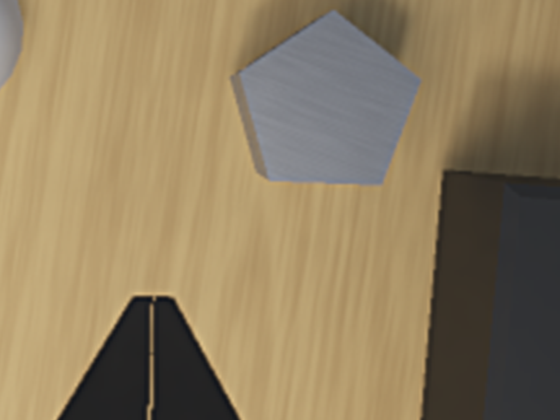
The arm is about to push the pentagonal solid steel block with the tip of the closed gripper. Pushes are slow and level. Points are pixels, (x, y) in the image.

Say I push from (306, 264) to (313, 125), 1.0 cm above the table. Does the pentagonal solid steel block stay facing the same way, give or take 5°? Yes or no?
Yes

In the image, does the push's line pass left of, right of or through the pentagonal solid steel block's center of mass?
Through it

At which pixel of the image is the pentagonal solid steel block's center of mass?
(318, 106)
